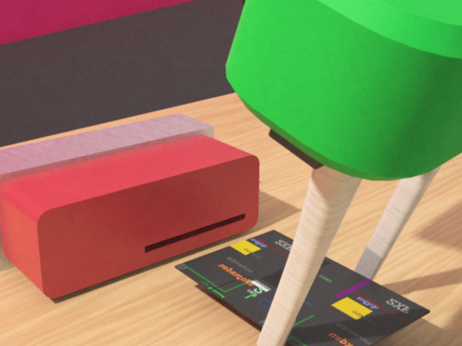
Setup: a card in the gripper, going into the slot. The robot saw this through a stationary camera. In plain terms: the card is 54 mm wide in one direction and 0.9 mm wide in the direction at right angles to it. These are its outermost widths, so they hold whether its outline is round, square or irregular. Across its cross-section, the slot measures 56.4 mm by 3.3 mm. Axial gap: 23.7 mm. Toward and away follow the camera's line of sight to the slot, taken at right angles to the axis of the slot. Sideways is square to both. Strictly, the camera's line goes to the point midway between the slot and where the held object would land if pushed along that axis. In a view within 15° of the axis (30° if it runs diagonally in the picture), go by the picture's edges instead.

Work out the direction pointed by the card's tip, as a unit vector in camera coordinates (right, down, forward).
[-0.65, -0.26, 0.72]

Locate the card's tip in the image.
(226, 247)

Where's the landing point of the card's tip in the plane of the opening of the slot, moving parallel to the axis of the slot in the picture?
(194, 228)

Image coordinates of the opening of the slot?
(197, 232)

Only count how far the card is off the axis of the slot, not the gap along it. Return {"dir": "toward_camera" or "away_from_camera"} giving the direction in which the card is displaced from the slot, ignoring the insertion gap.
{"dir": "toward_camera"}

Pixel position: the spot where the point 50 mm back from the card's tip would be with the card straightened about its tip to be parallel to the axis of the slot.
(308, 295)

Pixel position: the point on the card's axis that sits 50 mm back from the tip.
(308, 295)

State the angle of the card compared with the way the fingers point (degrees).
70°

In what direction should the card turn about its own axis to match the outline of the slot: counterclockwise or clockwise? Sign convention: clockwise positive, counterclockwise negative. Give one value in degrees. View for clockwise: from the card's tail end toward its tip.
0

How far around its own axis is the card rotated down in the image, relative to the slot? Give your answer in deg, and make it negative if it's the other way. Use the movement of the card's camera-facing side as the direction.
0

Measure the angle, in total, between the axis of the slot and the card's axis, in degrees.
0°
